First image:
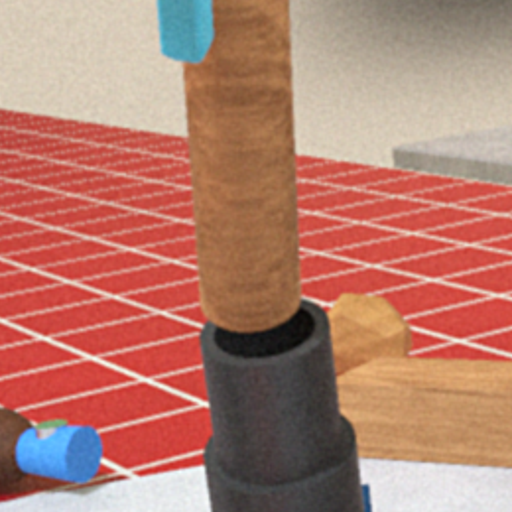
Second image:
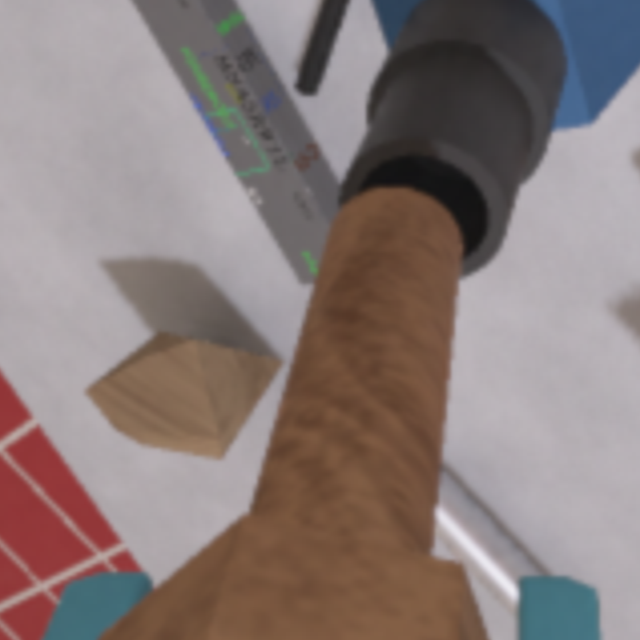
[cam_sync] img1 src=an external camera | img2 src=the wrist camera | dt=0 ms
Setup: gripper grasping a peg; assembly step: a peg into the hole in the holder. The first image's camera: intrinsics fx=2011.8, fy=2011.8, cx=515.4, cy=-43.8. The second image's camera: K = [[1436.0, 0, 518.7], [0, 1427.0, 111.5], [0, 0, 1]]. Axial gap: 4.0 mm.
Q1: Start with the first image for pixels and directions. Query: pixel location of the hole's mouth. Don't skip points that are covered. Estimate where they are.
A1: x=264, y=329

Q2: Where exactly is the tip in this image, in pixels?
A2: x=250, y=297

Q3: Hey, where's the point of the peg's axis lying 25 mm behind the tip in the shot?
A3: x=243, y=166

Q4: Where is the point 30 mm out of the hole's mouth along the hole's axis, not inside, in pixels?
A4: x=242, y=154

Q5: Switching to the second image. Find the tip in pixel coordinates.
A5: x=394, y=247

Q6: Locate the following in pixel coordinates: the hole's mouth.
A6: x=422, y=212

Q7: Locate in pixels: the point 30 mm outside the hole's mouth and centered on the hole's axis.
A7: x=358, y=378

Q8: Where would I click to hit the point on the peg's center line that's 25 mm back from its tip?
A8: x=371, y=368

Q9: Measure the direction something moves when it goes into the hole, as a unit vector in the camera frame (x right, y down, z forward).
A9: [0.15, -0.48, 0.87]

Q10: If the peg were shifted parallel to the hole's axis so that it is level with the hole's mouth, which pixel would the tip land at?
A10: x=402, y=228

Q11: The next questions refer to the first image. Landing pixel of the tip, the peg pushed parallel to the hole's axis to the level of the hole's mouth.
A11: x=253, y=320

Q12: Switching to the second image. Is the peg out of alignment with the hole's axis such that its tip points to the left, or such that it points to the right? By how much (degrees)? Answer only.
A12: left, 5.4°

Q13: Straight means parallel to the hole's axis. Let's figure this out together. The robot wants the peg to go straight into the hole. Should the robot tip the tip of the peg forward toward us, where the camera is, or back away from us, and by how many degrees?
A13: Forward toward us, 8.8 degrees.

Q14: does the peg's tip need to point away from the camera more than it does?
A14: no

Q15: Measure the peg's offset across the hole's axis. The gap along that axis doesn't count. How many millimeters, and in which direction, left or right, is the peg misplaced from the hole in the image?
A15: 1 mm, left

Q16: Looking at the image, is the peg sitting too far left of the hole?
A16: Yes

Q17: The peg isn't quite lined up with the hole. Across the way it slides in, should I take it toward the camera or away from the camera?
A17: toward

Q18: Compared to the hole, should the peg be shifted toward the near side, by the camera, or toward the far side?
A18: Toward the near side, 3 mm.
